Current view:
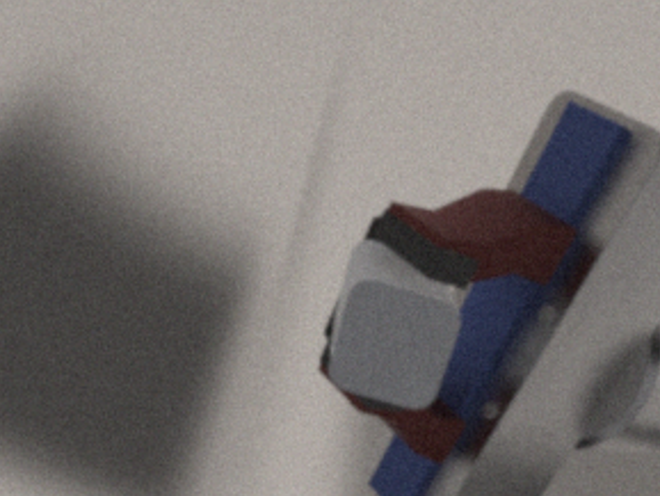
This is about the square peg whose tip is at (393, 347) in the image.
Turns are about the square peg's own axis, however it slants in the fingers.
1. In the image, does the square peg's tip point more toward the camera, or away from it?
Toward

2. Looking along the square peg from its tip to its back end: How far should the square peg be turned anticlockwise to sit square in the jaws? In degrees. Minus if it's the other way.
-9

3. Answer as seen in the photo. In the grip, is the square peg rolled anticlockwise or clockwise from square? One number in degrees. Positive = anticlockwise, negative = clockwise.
9
